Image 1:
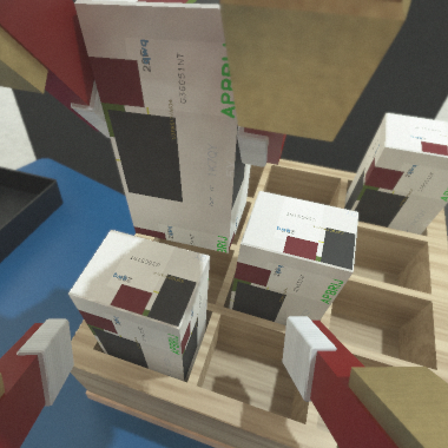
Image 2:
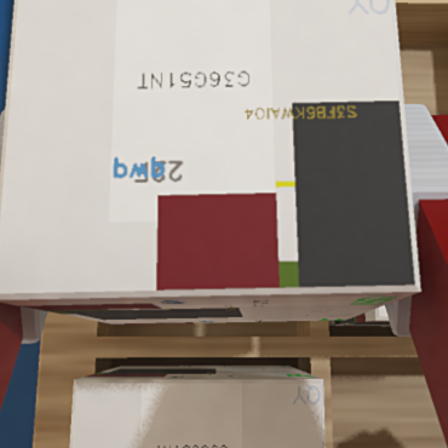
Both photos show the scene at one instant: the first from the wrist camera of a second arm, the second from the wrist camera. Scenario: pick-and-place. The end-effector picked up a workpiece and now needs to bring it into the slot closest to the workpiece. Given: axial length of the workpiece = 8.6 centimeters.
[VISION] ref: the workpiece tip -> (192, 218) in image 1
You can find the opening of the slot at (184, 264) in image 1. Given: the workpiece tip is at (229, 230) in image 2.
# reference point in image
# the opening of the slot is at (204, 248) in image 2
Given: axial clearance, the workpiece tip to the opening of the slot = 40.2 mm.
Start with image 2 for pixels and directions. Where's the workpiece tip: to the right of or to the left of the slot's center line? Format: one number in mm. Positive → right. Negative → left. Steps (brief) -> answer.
Tip at (229, 230), slot at (204, 248)
Gap along the axis ≈ 40.2 mm
Pushed straight in, it lands at (227, 249)
Its miss has a component of 22.1 px right
Scale that way ≈ 4.06 px/mm
Offset = 22.1 / 4.06 = 5.4 mm
Answer: +5.4
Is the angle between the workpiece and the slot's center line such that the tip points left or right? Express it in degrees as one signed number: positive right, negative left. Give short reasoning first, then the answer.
Tip at (229, 230)
50 mm back along its center line: (218, 187)
If it were straight, that would be at (233, 192)
The difference has a component of 15.1 px left
At about 6.68 px/mm, that's 15.1 / 6.68 = 2.3 mm
Its tail end leans asin(2.3 / 50) = 3° that way, so its tip points right
Answer: +3
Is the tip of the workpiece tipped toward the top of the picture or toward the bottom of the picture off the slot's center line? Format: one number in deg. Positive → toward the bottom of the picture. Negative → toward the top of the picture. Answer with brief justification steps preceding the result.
Tip at (229, 230)
50 mm back along its center line: (218, 187)
If it were straight, that would be at (233, 192)
The difference has a component of 4.8 px toward the top of the picture
At about 6.73 px/mm, that's 4.8 / 6.73 = 0.7 mm
Its tail end leans asin(0.7 / 50) = 1° that way, so its tip points toward the bottom of the picture
Answer: +1
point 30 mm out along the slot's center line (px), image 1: (182, 229)
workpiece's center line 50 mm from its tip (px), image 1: (186, 115)
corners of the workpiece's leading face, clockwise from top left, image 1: (163, 189), (244, 203), (227, 252), (137, 233)
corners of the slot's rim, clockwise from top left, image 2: (105, 166), (305, 166), (310, 336), (96, 336)
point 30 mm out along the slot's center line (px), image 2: (203, 235)
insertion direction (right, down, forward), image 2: [-0.03, 0.35, 0.94]
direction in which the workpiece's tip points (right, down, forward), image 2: [0.02, 0.36, 0.93]
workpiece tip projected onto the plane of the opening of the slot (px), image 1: (193, 267)
